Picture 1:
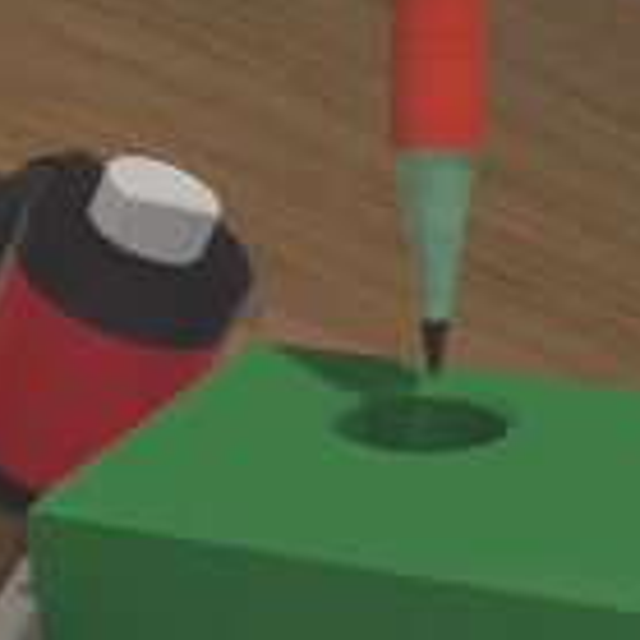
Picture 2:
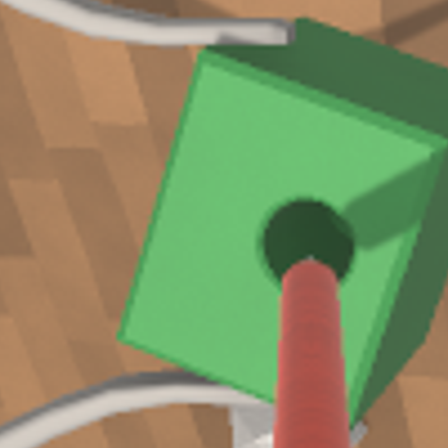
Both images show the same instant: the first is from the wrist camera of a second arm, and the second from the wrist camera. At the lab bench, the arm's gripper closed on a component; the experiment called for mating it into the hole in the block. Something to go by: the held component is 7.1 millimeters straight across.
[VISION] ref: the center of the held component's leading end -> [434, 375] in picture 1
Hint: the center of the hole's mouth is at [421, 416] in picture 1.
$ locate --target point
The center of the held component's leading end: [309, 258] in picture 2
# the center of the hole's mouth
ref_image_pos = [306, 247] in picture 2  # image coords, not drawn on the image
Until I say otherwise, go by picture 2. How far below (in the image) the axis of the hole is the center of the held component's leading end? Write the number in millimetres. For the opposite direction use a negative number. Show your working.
Leading end at [309, 258], hole at [306, 247]
Gap along the axis ≈ 2.8 mm
Pushed straight in, it lands at [315, 254]
Its miss has a component of 6.4 px toward the bottom of the picture
Scale that way ≈ 7.21 px/mm
Offset = 6.4 / 7.21 = 0.9 mm
Answer: 0.9

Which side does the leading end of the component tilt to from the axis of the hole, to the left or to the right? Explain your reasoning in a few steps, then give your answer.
Leading end at [309, 258]
50 mm back along its center line: [311, 363]
If it were straight, that would be at [180, 360]
The difference has a component of 125.1 px to the right
At about 9.01 px/mm, that's 125.1 / 9.01 = 13.9 mm
Its back end leans asin(13.9 / 50) = 16° that way, so its leading end points to the left
Answer: Left
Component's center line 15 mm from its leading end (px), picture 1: [435, 173]
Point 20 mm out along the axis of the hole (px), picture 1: [422, 151]
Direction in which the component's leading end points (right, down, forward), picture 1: [0.00, 0.99, 0.11]
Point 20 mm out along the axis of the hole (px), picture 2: [261, 281]
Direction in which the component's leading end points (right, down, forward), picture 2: [0.06, -0.30, 0.95]
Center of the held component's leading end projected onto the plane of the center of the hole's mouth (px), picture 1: [433, 410]

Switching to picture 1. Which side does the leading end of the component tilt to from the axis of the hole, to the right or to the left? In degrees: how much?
0 deg

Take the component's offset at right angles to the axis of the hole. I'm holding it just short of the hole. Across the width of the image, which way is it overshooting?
To the right.
